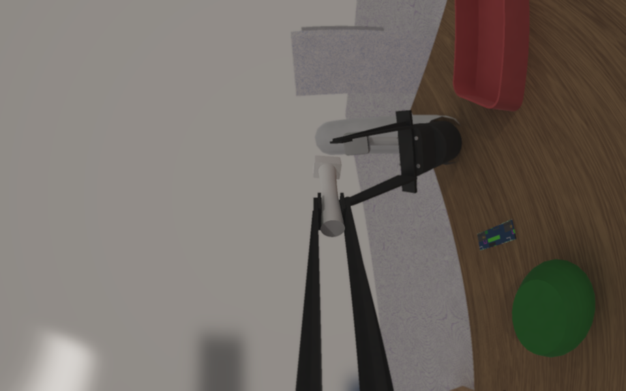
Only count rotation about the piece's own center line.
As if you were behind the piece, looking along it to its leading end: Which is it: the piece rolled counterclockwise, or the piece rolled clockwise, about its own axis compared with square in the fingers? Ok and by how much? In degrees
clockwise, 4°
